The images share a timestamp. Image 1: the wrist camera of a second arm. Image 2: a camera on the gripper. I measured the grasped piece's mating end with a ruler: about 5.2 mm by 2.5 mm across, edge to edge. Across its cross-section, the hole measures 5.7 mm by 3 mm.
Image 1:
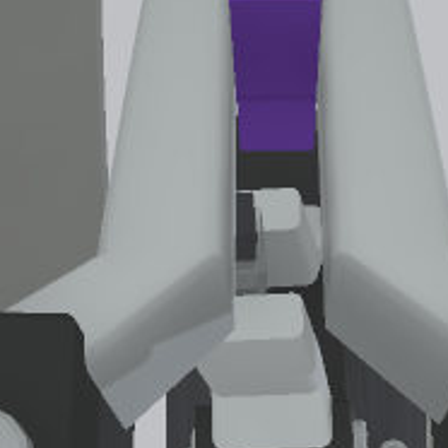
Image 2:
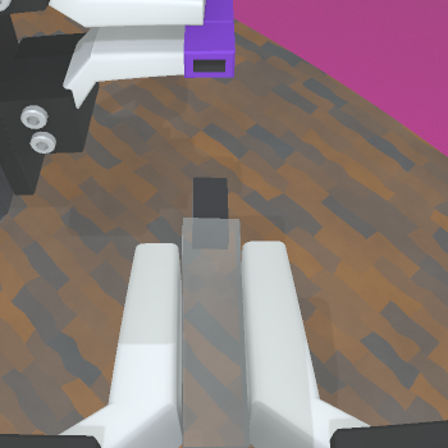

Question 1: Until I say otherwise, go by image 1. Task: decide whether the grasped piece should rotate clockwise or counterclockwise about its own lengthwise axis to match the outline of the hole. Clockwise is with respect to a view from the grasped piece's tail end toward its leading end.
Counterclockwise

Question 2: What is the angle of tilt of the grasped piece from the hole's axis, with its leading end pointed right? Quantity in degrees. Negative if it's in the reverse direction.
+3

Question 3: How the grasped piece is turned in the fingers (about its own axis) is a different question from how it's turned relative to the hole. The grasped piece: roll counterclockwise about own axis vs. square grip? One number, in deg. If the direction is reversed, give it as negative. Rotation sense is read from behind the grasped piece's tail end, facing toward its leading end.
-5
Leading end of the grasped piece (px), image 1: [244, 213]
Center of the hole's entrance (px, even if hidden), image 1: [276, 107]
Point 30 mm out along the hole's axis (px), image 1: [278, 232]
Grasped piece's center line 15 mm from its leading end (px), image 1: [243, 260]
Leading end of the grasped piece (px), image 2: [209, 182]
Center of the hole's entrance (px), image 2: [209, 65]
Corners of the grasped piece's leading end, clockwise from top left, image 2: [193, 176], [227, 178], [225, 187], [192, 186]
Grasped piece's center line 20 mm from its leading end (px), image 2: [211, 300]
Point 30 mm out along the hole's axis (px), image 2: [209, 198]
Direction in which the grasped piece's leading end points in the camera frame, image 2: [-0.05, -0.92, 0.39]
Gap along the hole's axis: 24.1 mm
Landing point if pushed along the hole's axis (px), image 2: [209, 81]
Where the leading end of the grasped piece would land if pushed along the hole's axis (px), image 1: [234, 107]

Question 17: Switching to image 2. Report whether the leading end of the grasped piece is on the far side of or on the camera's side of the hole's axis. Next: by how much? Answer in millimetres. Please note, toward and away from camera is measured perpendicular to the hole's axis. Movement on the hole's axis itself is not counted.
3.7 mm to the far side
